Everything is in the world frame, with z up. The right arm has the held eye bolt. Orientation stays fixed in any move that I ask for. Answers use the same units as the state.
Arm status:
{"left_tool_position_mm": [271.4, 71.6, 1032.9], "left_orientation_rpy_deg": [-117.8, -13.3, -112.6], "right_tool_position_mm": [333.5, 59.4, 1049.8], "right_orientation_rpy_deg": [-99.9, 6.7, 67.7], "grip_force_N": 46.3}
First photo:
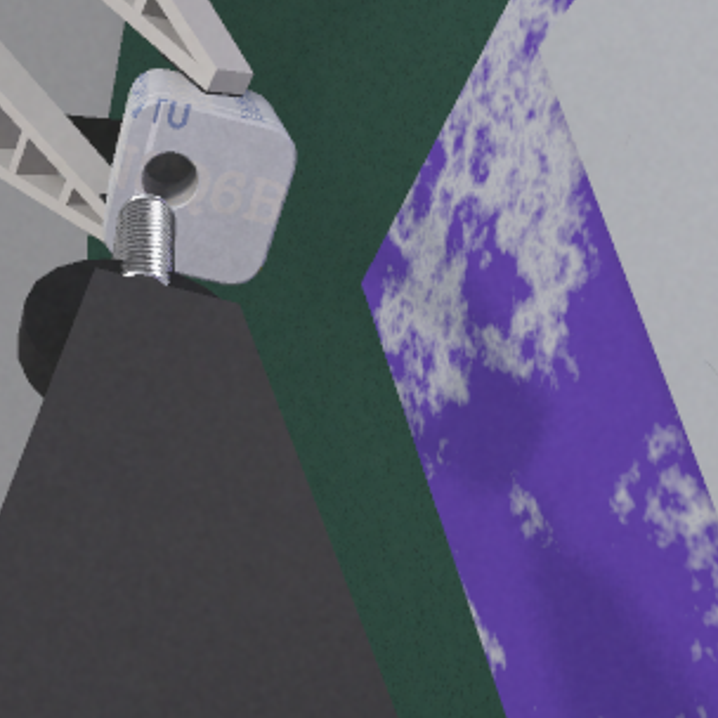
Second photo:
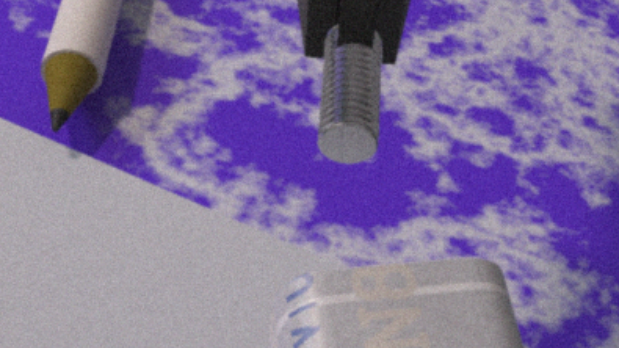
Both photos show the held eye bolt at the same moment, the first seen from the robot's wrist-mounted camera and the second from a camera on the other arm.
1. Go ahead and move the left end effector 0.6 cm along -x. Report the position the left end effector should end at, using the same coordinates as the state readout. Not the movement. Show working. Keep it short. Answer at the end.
Now at [271.4, 71.6, 1032.9]
Move by [-6.0, 0.0, 0.0]
x: 271.4 - 6.0 = 265.4
y: 71.6 + 0.0 = 71.6
z: 1032.9 + 0.0 = 1032.9
Final answer: [265.4, 71.6, 1032.9]
